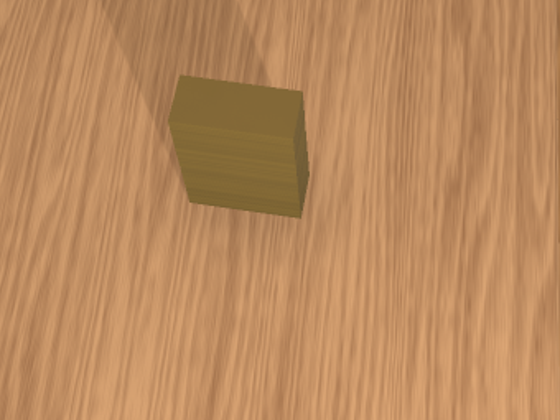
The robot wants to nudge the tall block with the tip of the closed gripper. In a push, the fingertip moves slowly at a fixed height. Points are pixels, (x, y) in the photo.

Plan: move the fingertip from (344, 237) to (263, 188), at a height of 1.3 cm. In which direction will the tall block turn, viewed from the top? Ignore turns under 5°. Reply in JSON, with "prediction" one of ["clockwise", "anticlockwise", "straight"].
{"prediction": "straight"}
